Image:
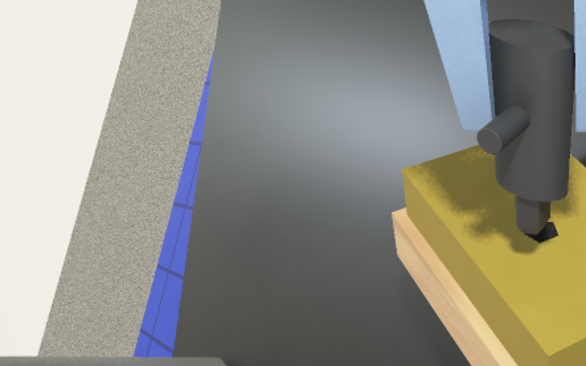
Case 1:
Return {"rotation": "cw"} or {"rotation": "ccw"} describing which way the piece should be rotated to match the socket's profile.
{"rotation": "cw"}
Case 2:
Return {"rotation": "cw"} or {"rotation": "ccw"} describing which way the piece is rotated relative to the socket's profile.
{"rotation": "ccw"}
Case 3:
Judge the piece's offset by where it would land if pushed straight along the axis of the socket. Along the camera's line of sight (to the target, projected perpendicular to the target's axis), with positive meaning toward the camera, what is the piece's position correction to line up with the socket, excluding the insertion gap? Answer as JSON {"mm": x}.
{"mm": -10.0}
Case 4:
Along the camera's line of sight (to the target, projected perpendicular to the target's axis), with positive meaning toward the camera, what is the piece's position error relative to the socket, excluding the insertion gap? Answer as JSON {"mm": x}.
{"mm": 10.0}
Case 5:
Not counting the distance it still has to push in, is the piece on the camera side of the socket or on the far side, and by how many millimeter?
On the camera side, 10.0 mm.
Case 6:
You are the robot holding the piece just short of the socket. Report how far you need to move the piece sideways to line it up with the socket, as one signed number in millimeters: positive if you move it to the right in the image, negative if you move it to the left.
+1.8 mm
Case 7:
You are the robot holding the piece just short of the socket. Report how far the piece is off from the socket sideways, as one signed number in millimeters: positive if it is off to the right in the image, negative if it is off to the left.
-1.8 mm
